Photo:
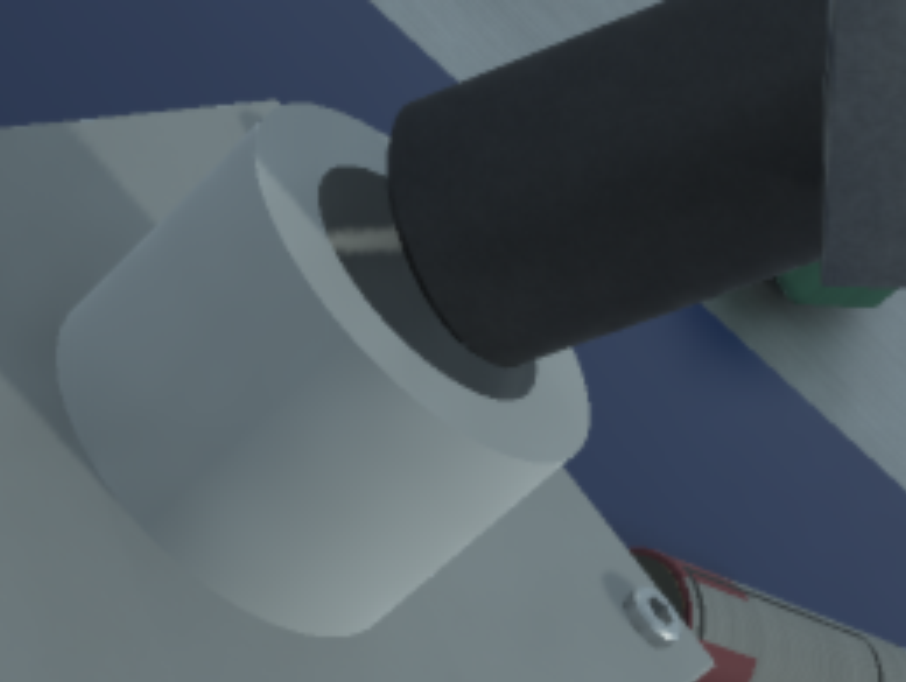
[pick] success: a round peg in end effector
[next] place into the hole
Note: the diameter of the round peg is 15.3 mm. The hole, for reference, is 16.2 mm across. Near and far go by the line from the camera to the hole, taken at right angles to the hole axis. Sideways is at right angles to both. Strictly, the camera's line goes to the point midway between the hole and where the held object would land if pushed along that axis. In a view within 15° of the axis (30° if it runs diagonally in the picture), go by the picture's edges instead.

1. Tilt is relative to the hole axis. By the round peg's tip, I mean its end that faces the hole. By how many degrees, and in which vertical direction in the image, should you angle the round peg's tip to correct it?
19.4° down

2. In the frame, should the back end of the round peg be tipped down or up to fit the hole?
up

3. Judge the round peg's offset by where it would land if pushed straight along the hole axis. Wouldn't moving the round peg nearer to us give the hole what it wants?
Yes

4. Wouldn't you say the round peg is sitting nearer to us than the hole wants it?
No

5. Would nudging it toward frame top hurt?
Yes

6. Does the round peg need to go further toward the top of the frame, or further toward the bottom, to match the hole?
Further toward the bottom
